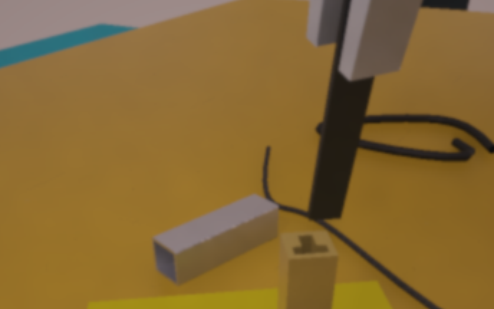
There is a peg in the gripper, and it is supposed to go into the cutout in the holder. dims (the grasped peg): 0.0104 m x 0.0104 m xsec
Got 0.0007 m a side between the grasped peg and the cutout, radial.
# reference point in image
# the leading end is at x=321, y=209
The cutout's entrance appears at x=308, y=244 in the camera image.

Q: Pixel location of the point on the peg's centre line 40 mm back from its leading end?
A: x=344, y=95
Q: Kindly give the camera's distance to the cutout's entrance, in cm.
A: 18.2 cm
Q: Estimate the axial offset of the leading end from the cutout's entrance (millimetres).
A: 13.1 mm
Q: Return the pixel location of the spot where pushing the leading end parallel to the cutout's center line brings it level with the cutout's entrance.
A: x=318, y=243
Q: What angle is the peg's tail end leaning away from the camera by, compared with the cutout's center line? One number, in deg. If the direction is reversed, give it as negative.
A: -13
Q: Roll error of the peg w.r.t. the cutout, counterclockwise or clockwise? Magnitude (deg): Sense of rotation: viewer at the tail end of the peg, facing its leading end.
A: clockwise, 1°
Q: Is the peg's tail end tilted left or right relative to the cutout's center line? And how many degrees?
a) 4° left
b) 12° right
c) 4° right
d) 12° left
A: c
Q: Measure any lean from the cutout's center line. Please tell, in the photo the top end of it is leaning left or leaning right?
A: right
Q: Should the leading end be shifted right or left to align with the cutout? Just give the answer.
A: left
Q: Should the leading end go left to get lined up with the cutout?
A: yes
